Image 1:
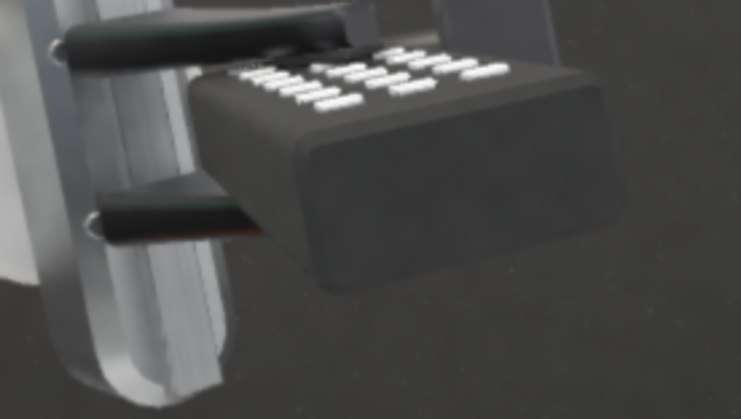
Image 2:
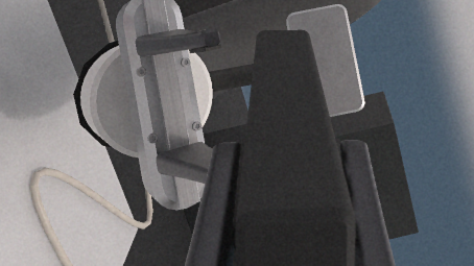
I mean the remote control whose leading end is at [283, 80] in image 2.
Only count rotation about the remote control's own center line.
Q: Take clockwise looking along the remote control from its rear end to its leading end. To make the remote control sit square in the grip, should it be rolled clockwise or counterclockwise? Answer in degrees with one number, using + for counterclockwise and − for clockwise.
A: 0
